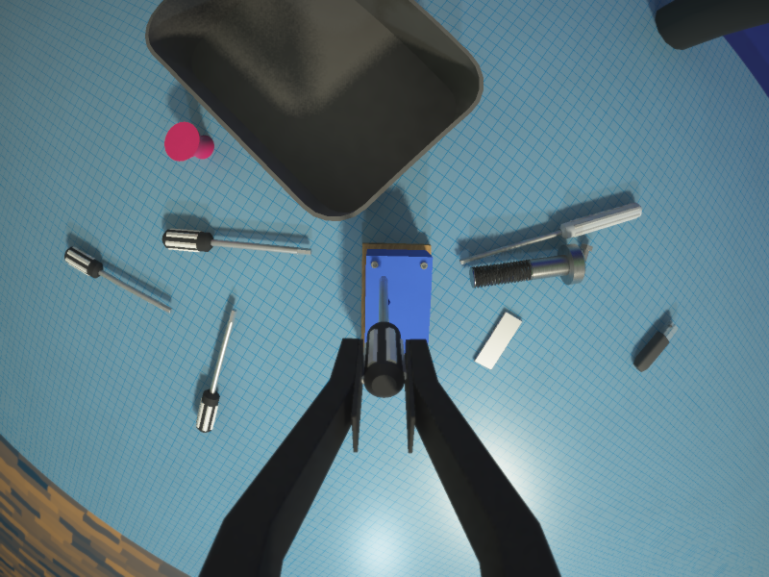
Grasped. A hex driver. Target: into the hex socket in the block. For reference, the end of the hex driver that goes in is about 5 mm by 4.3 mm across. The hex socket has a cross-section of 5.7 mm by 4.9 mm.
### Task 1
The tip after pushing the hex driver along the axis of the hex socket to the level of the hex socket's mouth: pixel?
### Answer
(383, 276)
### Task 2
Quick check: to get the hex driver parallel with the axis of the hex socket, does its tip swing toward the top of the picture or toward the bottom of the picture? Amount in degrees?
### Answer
down, 7°
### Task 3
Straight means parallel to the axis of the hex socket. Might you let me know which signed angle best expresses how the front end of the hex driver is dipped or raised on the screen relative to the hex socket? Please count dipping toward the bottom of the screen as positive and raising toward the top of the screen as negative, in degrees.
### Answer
-7°
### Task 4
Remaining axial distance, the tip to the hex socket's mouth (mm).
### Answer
Unclear from nearly end-on: about 0 to 13 mm. A look from the side would settle it.
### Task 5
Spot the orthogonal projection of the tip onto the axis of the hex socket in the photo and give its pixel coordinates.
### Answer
(386, 305)
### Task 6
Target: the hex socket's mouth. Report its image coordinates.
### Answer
(386, 302)
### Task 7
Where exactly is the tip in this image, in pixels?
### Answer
(383, 279)
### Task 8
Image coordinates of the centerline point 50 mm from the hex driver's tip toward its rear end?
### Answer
(383, 310)
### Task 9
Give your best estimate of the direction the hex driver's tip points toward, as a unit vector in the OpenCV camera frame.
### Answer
[0.01, -0.34, 0.94]
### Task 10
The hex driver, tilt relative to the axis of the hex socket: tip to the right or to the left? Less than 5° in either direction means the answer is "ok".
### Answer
ok
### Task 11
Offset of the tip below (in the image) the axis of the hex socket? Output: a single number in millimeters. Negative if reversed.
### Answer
-16.6
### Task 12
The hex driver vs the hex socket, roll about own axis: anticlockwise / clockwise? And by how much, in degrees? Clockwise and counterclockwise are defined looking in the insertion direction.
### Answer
Unclear from this view: somewhere between 24° clockwise and 8° anticlockwise. I'd look again from closer, or from another side.
